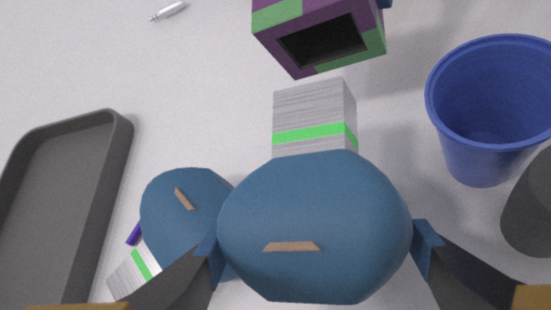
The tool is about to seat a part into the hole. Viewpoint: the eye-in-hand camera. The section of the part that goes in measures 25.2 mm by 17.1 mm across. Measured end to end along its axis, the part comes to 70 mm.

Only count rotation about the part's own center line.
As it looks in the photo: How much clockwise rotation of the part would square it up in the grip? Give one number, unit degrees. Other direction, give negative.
+21.8

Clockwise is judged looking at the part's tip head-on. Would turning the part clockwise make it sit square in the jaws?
No

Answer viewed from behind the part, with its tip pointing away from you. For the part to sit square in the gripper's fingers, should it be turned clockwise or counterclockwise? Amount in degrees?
21.8° clockwise
